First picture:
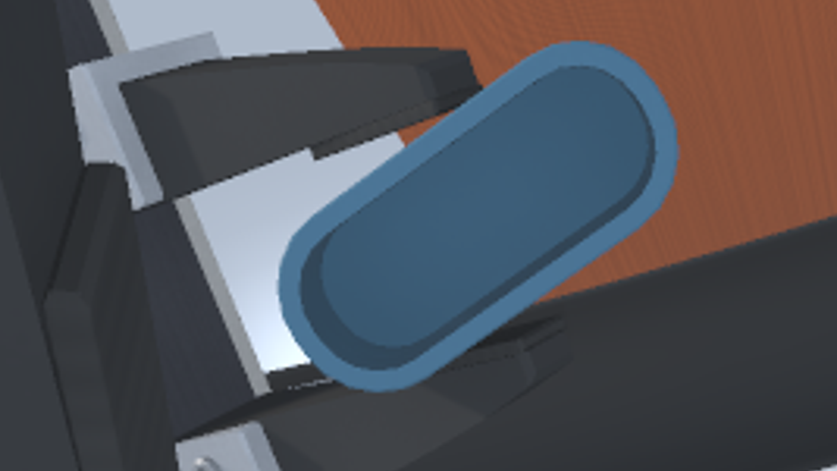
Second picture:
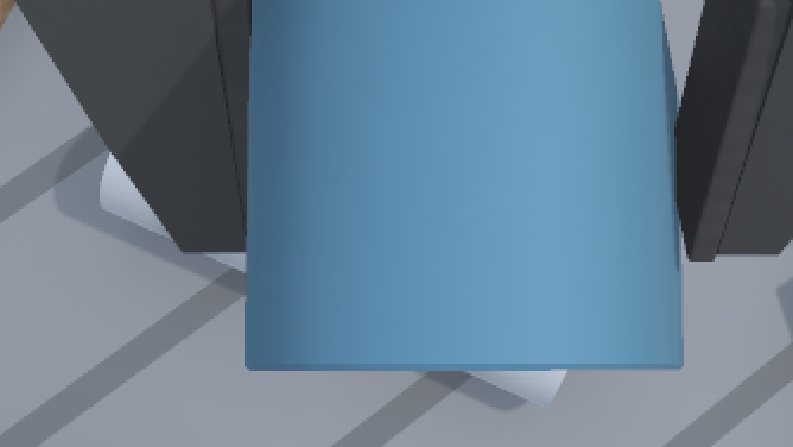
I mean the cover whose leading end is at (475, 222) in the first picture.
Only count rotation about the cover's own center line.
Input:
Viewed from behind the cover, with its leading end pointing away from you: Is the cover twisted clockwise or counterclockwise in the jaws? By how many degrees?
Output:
15.3° clockwise
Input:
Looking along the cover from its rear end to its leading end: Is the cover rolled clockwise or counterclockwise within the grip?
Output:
Clockwise
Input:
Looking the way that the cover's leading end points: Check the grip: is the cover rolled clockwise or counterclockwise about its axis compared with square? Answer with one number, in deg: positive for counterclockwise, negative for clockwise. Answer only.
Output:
-15.3
